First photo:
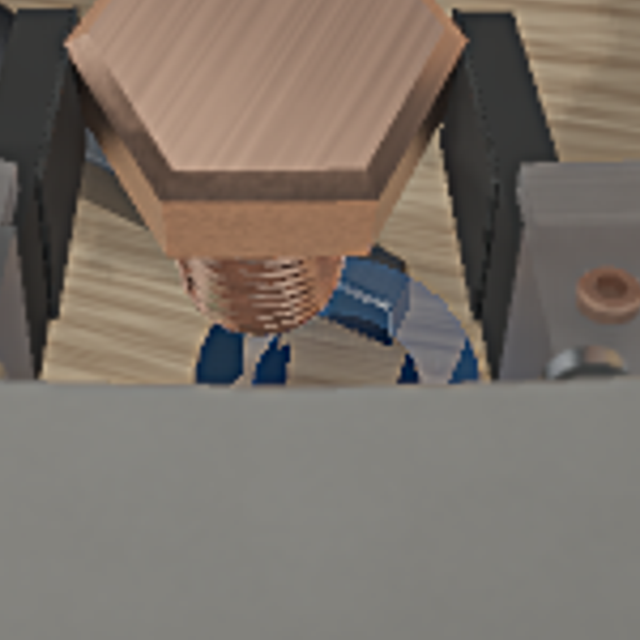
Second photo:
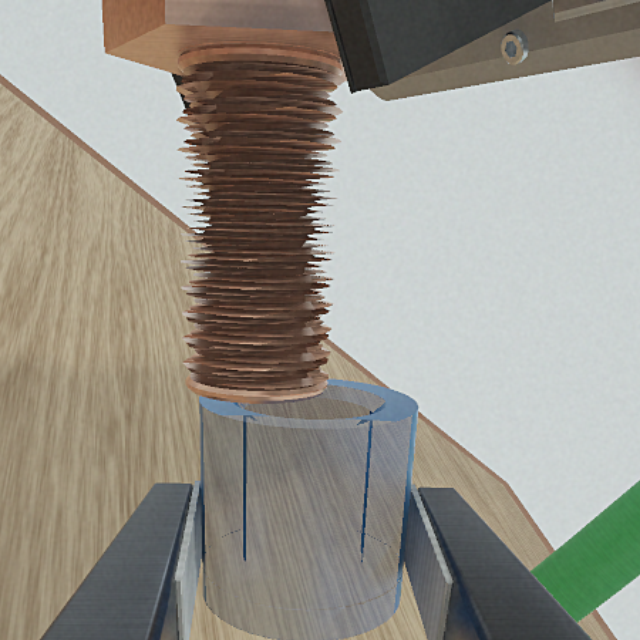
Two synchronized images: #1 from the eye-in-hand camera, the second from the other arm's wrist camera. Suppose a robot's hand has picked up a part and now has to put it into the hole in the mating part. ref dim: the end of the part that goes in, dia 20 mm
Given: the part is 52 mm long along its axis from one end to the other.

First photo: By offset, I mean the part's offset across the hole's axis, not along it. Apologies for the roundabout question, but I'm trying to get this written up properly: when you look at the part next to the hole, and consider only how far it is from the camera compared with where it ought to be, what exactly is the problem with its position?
It's too far from the camera

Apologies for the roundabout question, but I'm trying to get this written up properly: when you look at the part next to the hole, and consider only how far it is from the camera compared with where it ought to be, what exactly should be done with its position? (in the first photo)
Move it closer to the camera

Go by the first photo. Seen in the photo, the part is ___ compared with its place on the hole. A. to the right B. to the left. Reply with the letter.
B
